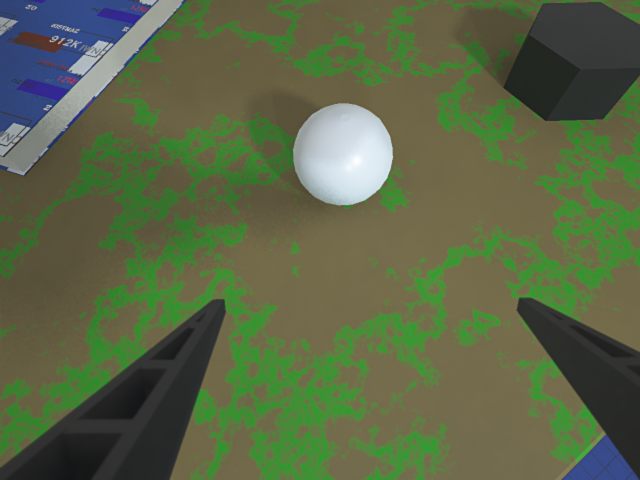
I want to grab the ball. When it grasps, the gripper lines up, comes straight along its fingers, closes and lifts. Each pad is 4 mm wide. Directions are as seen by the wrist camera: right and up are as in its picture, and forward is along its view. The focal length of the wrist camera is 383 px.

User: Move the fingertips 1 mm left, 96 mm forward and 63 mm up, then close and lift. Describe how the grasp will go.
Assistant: It's held firmly, and lifts cleanly.
